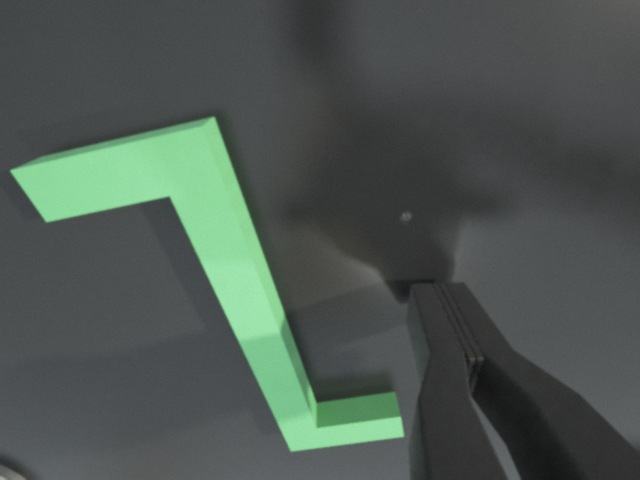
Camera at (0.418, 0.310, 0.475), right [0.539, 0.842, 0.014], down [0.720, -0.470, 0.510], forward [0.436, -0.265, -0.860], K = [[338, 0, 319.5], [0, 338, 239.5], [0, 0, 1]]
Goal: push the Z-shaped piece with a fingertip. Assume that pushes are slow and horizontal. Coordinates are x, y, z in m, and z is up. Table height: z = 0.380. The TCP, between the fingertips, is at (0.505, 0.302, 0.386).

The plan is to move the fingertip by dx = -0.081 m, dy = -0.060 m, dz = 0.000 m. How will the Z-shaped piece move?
It slides, and turns counterclockwise by about 25° (seen from above).

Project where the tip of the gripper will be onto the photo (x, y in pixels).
(127, 209)
